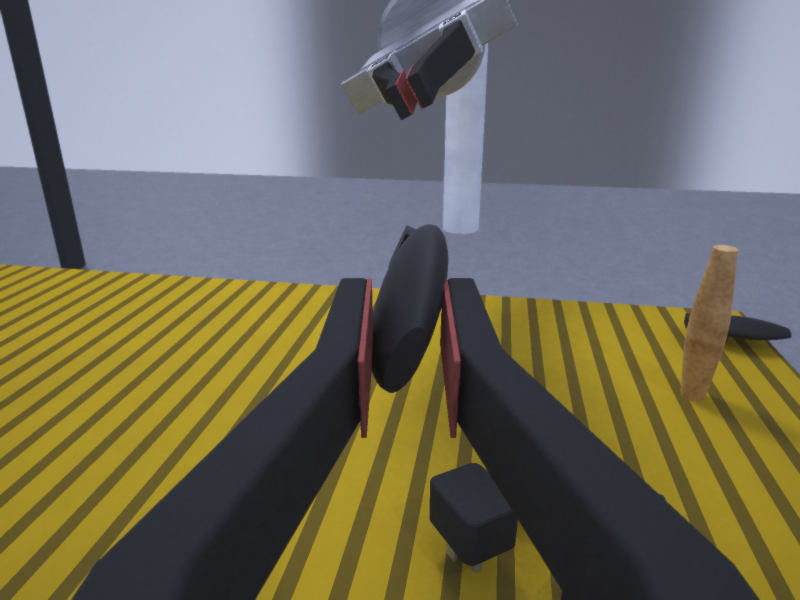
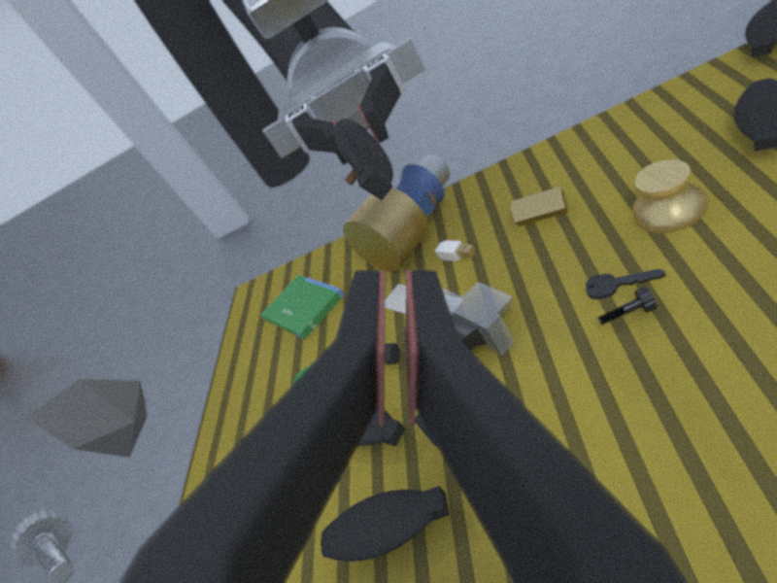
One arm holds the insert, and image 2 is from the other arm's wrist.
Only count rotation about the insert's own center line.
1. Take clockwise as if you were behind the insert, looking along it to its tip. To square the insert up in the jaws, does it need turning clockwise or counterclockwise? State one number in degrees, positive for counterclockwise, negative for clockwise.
24
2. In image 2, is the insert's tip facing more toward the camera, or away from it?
Toward
